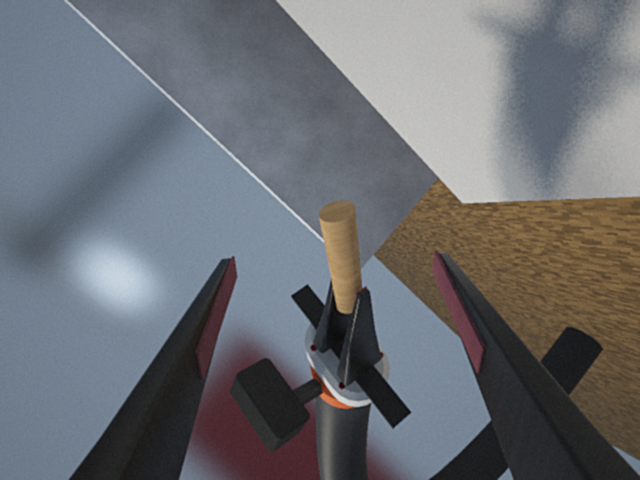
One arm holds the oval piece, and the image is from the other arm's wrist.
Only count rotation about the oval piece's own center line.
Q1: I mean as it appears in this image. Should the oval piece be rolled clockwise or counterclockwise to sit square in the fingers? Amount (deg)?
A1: Counterclockwise, 18 degrees
